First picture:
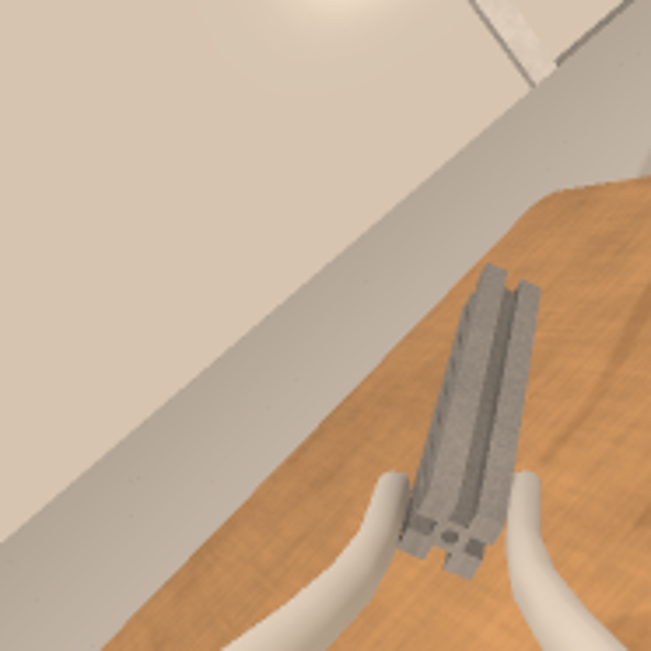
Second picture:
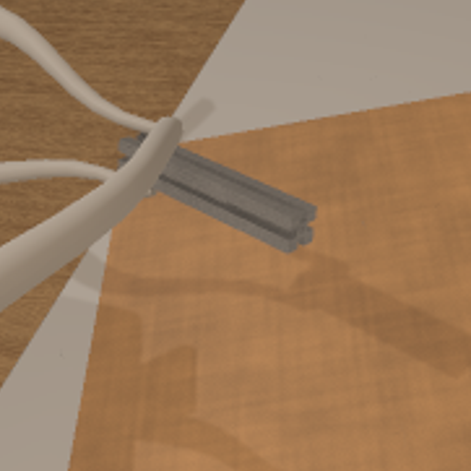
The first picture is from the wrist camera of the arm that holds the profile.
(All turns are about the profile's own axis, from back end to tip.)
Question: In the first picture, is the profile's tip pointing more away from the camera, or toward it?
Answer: away
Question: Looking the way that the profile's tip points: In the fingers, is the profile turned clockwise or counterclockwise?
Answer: clockwise
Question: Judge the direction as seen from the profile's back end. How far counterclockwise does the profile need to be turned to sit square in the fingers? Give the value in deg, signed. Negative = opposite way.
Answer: 27
